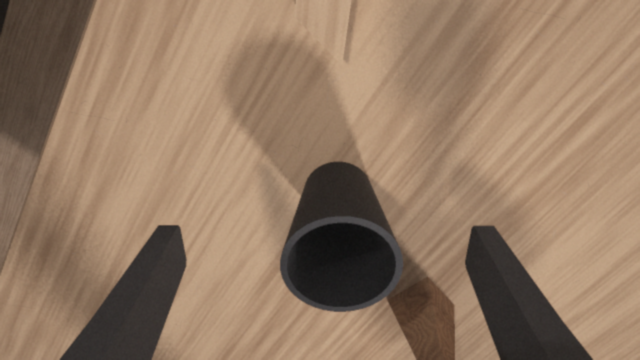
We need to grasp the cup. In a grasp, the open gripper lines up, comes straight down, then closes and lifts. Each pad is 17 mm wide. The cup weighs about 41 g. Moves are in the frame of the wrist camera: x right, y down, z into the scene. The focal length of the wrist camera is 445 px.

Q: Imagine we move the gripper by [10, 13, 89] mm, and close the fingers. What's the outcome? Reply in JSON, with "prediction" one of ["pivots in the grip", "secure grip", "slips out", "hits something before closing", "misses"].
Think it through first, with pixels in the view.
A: Open fingertips: [252, 244] and [432, 244]
Their height above the table: 53 mm
Way in: clear.
The fingers overlap it by 21 mm from their tips.
Width at the pads: 61 mm
Once gripped, the pads press on it head-on.
Weight: about 41 g
Center of mass: [339, 222], 2 mm horizontally from the middle of where it's gripped
The pads can hold that.
Answer: {"prediction": "secure grip"}
